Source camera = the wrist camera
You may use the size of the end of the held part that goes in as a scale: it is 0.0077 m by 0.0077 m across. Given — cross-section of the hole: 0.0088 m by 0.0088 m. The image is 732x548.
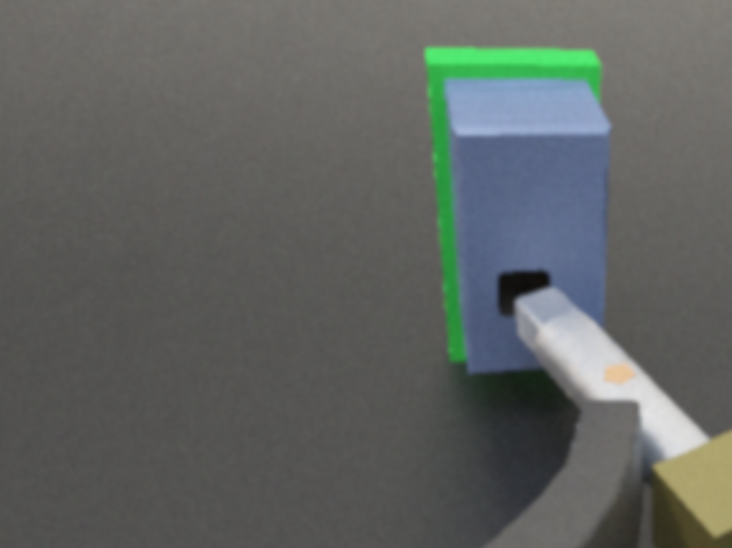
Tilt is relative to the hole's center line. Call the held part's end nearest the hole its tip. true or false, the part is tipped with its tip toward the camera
true

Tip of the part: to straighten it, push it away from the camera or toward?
Away

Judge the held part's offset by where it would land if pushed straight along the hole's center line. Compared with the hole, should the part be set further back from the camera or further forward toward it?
Further forward

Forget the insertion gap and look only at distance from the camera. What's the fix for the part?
Move it toward the camera.

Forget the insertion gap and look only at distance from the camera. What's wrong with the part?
Too far from the camera.

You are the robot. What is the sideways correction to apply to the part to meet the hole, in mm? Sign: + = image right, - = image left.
-1.4 mm

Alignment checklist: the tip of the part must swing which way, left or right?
right
